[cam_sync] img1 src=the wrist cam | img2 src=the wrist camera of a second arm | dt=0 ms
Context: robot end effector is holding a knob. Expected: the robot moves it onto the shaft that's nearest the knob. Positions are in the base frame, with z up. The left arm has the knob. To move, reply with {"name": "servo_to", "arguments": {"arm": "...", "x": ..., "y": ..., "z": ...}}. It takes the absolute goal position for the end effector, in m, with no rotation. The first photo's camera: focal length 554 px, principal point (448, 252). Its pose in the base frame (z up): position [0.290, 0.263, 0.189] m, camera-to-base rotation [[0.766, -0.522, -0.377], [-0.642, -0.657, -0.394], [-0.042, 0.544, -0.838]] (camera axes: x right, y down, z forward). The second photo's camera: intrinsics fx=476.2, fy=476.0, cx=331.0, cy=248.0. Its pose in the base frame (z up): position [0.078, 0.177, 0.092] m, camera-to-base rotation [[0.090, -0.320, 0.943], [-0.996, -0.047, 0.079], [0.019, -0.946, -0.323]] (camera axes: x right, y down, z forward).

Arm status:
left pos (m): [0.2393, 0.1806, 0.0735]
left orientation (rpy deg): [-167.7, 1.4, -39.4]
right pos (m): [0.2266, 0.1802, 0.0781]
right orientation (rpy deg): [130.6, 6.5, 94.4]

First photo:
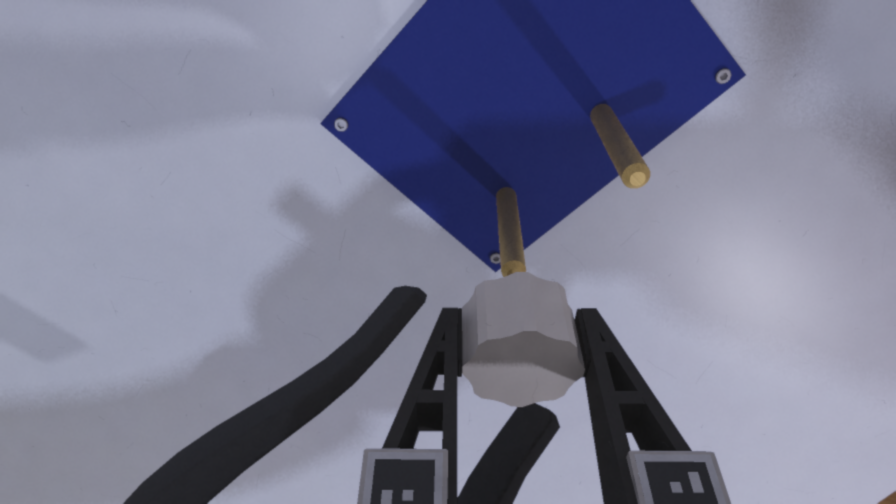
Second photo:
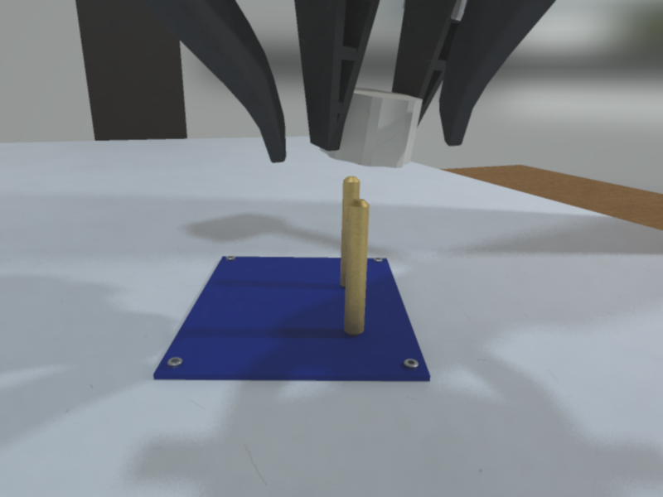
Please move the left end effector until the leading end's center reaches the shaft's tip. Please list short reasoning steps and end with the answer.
Now at [0.2393, 0.1806, 0.0735]
Move by [0.0012, 0.0013, -0.0152]
x: 0.2393 + 0.0012 = 0.2405
y: 0.1806 + 0.0013 = 0.1819
z: 0.0735 - 0.0152 = 0.0583
Answer: {"name": "servo_to", "arguments": {"arm": "left", "x": 0.2405, "y": 0.1819, "z": 0.0583}}
